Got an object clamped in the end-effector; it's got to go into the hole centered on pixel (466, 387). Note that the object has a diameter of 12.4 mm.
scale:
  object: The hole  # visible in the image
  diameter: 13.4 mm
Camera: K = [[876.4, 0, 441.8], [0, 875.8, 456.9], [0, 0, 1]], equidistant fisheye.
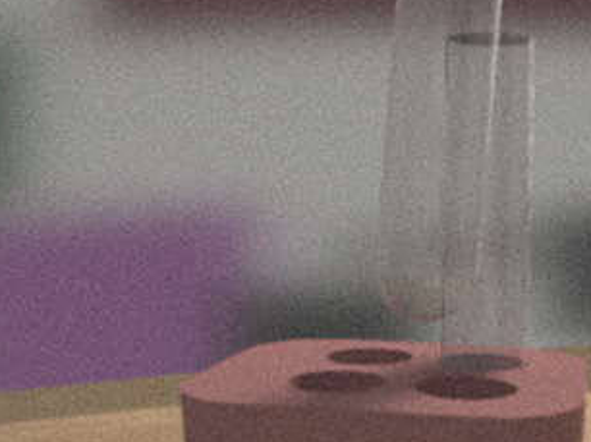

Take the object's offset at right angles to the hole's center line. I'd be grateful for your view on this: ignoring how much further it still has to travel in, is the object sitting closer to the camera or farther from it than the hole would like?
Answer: closer

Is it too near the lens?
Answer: Yes

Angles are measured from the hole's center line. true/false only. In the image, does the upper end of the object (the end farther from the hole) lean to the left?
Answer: false

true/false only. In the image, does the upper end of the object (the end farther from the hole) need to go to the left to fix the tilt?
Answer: true

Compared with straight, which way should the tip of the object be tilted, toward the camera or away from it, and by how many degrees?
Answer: Away from the camera, 2°

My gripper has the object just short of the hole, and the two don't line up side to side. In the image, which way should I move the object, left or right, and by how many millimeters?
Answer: Right, 5.5 mm

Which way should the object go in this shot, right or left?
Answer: It should go right.

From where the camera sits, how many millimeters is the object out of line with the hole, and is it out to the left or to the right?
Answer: 5.5 mm, to the left
